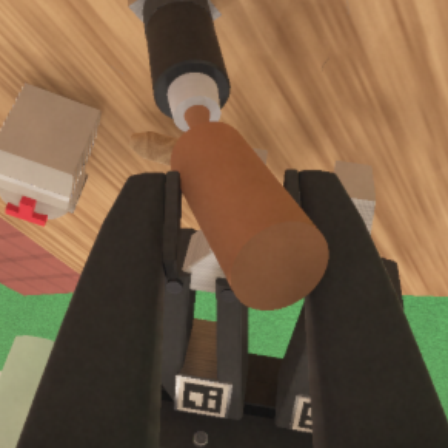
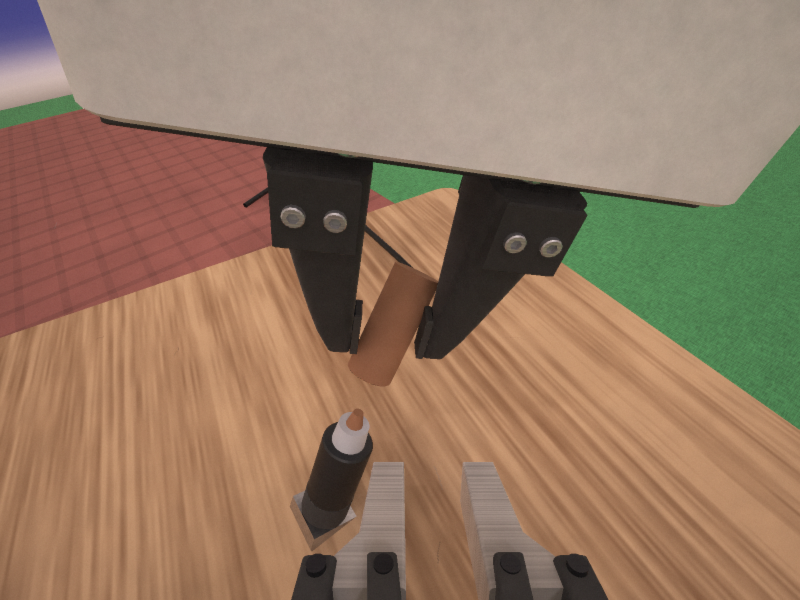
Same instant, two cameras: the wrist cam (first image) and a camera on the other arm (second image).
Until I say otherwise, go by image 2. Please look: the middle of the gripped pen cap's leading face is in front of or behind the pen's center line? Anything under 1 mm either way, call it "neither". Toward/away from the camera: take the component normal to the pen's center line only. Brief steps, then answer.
Image 2: leading end at (369, 373), pen at (358, 412)
Image 1: leading end at (208, 157), pen at (200, 130)
Let g be the gap along the axis, d the offset away from image 2's camera, and s the offset to the right in image 2
s ≈ -1.1 mm
In image 2 it looks 13.2 mm out along the axis: 0.72 g + 0.69 d = 13.2
In image 1 it looks 5.6 mm out along the axis: 0.65 g - 0.71 d + 0.25 s = 5.6
Solving: g = 14.0 mm, d = 4.5 mm
So: Behind
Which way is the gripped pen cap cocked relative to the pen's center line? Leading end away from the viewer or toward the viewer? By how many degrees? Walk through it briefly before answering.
If it were straight, the gripped pen cap would be seen about 52° from end-on
It's seen about 69° from end-on
Its back end leans 69 - 52 = 17° away from the viewer, so its leading end points toward the viewer
So: 17 degrees toward
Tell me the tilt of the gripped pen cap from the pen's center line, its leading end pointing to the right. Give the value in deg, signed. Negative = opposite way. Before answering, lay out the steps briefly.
Leading end at (369, 373)
30 mm back along its center line: (406, 295)
If it were straight, that would be at (395, 299)
The difference has a component of 9.3 px to the right
At about 3.13 px/mm, that's 9.3 / 3.13 = 3.0 mm
Its back end leans asin(3.0 / 30) = 6° that way, so its leading end points to the left
So: -6
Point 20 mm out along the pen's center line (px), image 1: (213, 194)
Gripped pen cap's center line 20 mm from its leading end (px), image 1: (240, 206)
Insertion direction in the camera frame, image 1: [-0.17, -0.64, 0.75]
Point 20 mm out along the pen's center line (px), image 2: (374, 368)
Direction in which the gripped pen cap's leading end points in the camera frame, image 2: [-0.42, 0.89, 0.17]
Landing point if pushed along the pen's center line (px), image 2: (358, 402)
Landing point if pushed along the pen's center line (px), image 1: (199, 114)
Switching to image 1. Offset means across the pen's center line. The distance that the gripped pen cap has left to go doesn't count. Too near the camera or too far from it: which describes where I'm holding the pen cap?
Too near the camera.
